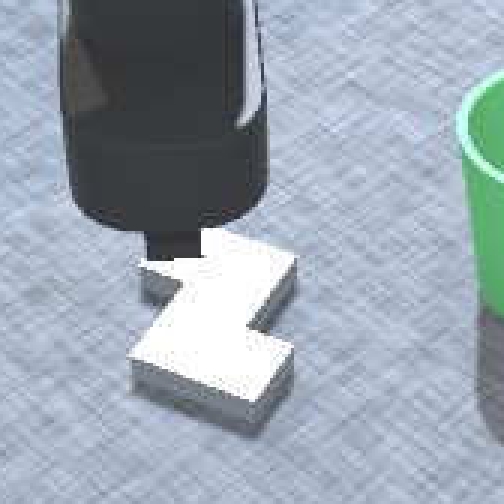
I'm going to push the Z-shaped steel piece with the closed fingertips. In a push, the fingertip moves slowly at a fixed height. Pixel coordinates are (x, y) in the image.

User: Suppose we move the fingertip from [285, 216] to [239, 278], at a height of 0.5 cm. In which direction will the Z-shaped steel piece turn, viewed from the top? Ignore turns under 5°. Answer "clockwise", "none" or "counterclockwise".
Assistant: none
